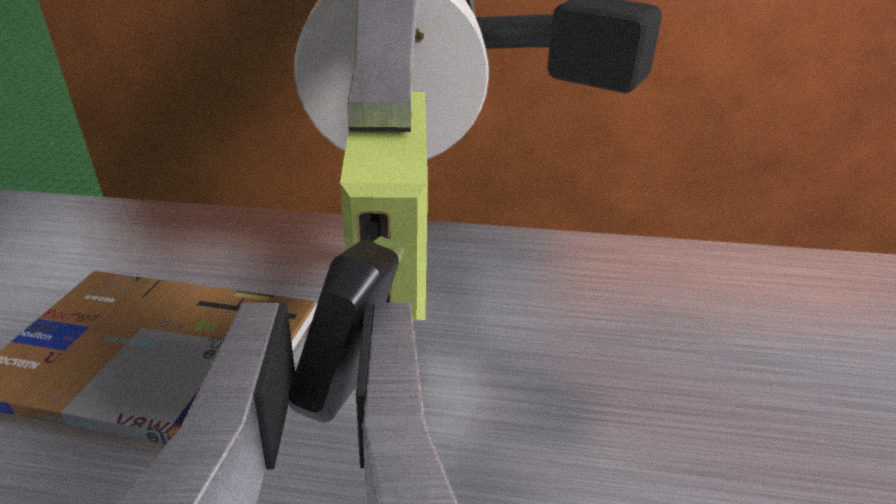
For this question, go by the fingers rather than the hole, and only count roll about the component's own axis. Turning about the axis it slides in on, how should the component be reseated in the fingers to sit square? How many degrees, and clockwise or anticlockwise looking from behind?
19.1 degrees anticlockwise
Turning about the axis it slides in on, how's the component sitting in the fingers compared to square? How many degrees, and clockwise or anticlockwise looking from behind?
19.1 degrees clockwise
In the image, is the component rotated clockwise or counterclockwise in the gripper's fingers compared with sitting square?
clockwise
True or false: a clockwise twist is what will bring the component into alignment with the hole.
False
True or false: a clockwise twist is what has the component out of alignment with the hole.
True
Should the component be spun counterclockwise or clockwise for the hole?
Counterclockwise
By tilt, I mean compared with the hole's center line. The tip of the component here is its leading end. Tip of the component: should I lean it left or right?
Left.
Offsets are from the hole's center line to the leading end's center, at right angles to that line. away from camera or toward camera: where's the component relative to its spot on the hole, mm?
toward camera, 7 mm
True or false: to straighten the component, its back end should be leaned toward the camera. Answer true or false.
false
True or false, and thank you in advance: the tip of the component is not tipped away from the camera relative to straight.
False
